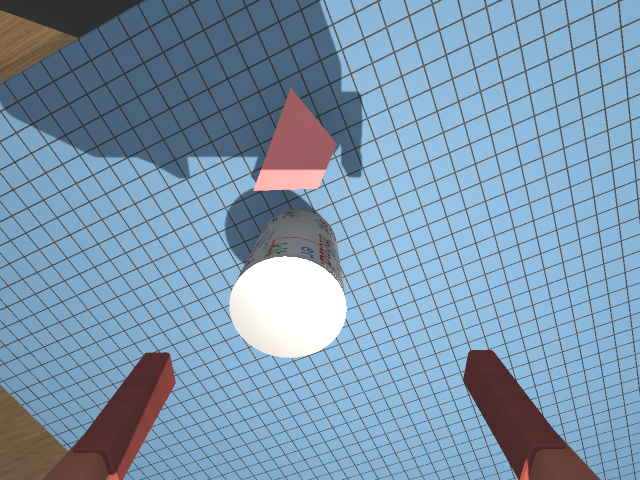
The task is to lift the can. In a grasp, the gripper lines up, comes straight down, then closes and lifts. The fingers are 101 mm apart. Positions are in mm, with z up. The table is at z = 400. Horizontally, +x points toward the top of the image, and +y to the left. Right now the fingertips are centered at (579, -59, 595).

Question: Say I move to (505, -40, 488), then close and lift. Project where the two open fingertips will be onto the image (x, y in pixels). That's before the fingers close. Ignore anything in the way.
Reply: (224, 343) and (360, 342)

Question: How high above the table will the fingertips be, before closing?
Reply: 88 mm

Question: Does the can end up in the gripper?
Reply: No

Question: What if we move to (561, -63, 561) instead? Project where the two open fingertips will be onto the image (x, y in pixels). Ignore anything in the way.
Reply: (219, 346) and (436, 344)

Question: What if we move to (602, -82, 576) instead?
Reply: (247, 283) and (513, 282)

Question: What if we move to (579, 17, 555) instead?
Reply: (44, 306) and (263, 304)

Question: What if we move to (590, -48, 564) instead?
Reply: (175, 295) and (411, 294)
